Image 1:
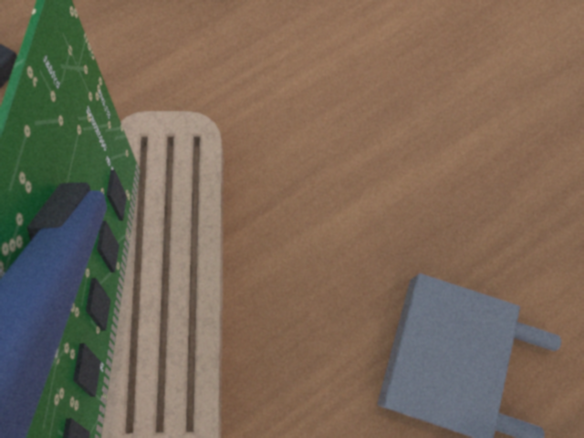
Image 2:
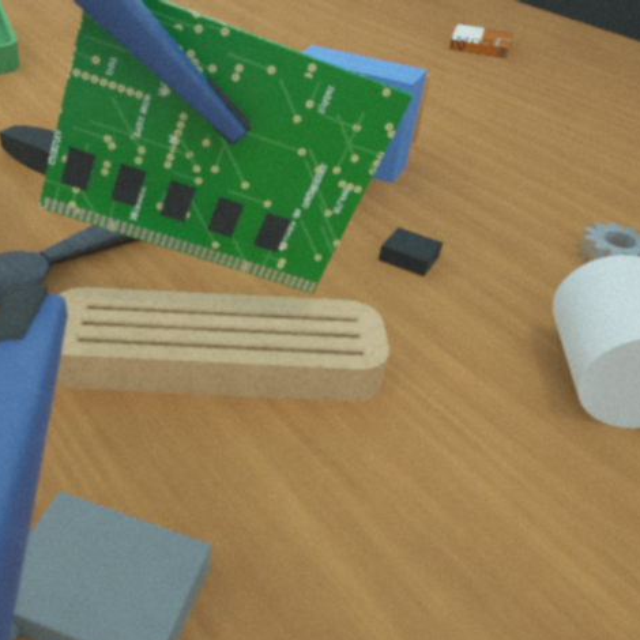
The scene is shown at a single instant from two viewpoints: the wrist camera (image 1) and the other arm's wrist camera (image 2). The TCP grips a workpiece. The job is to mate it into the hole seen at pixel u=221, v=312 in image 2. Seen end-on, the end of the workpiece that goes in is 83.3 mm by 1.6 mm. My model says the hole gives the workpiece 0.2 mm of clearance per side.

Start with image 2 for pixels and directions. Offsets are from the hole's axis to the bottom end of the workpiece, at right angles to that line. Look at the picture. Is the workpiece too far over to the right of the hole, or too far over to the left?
left

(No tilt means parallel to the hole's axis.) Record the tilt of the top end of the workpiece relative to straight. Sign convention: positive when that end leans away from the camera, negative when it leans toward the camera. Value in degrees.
4°

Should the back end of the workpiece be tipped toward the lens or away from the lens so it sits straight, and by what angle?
Toward the lens, 4°

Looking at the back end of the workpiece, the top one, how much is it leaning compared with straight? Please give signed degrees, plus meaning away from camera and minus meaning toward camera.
+4°

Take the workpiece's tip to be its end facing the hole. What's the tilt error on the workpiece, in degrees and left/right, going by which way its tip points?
17° left

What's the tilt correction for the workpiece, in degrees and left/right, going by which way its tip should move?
17° right
